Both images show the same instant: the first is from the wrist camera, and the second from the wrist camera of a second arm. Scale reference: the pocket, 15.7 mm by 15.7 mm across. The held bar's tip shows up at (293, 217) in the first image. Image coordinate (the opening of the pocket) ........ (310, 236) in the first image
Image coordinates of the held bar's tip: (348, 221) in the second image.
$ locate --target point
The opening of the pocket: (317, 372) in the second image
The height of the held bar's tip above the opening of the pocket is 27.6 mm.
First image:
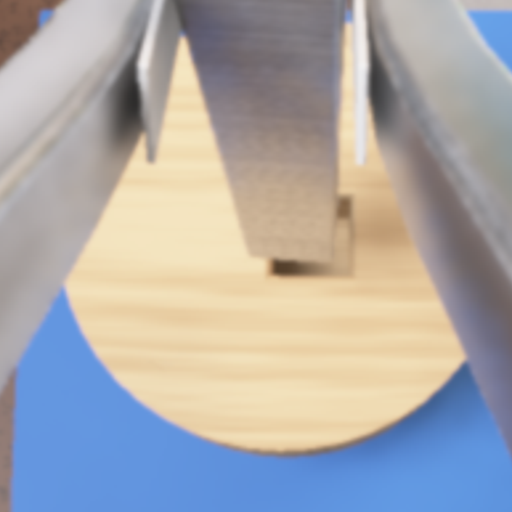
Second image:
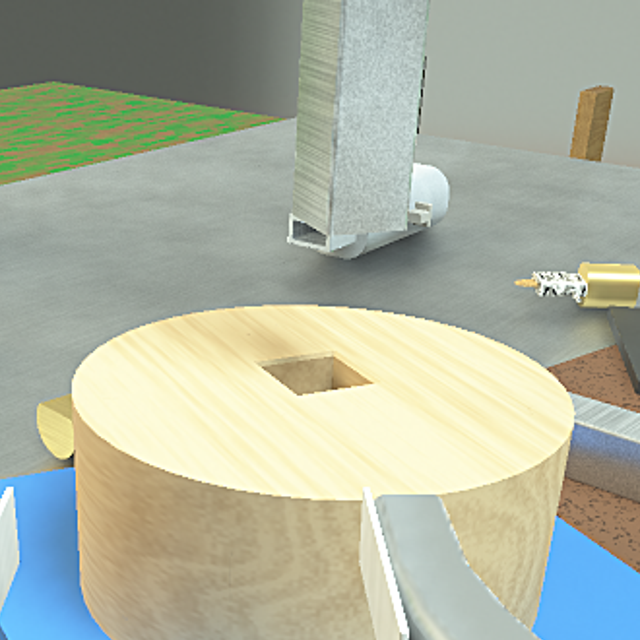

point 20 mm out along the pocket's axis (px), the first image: (309, 213)
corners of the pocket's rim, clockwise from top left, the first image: (270, 196), (351, 196), (351, 275), (269, 275)
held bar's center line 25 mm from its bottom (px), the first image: (289, 182)
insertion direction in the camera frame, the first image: [0.00, 0.39, 0.92]
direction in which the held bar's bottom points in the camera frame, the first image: [0.00, 0.39, 0.92]
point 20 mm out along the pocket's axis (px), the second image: (324, 262)
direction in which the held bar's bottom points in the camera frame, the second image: [-0.03, 0.86, 0.51]
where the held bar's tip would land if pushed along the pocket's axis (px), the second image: (336, 375)
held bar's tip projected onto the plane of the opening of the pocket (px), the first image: (296, 248)

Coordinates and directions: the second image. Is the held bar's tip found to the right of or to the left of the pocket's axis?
right

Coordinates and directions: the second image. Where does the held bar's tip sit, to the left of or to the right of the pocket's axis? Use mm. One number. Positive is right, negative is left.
3.5

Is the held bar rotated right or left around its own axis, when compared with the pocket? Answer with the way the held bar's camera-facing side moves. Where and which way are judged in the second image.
left
